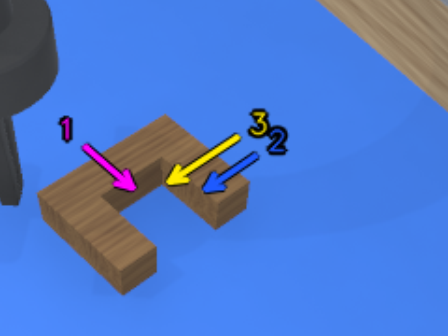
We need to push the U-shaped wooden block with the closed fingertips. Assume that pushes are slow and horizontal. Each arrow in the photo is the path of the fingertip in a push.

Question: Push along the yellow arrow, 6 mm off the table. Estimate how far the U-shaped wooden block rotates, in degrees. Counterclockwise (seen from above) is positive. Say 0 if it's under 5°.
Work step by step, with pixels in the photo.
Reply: The push goes from (237, 137) to (169, 181).
In the photo, it goes mostly left.
The center of mass is at (138, 195). Projected to the push's height, it's at (138, 201).
The push's line passes through the center of mass.
Pushing left, through the center of mass, slides it with almost no turn.
Answer: 0
